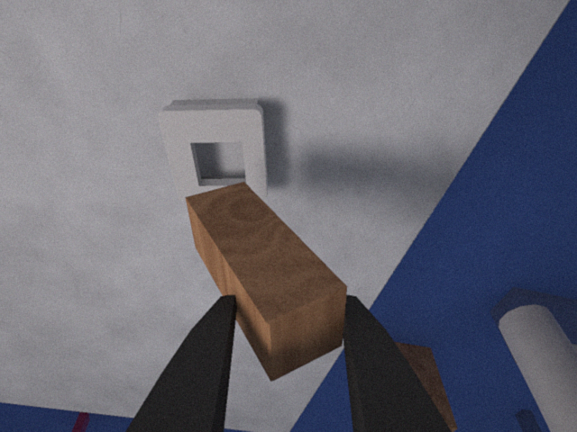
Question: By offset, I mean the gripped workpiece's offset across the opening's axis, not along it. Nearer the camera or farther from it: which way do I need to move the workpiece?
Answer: Farther from it.

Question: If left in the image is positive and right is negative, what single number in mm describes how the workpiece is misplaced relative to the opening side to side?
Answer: -6 mm

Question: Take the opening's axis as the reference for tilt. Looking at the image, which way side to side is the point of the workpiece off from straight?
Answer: Left

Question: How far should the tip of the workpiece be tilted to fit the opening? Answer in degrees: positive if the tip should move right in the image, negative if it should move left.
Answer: +26°

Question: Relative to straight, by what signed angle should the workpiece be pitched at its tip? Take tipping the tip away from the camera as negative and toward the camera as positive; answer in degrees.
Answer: +15°

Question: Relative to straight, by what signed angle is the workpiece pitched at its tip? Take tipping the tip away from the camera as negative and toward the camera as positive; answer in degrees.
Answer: -15°

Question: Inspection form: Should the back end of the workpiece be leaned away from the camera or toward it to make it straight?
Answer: The back end should be leaned 15° away from the camera.
